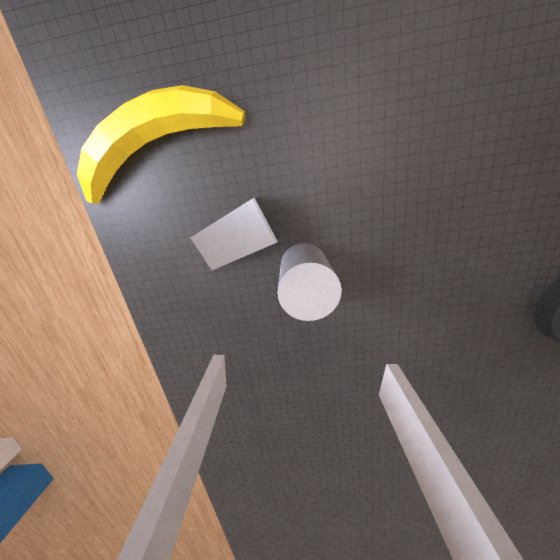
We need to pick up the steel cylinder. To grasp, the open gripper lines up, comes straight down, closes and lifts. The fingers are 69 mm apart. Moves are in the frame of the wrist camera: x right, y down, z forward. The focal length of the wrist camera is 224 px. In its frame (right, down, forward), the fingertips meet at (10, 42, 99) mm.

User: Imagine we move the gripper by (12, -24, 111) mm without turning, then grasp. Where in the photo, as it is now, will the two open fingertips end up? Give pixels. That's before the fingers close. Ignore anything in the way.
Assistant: (266, 297) and (340, 300)

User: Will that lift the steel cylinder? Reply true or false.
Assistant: false

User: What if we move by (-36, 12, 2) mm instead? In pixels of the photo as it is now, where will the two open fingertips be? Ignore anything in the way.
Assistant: (147, 394) and (299, 403)

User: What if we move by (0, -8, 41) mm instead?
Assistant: (241, 331) and (351, 336)
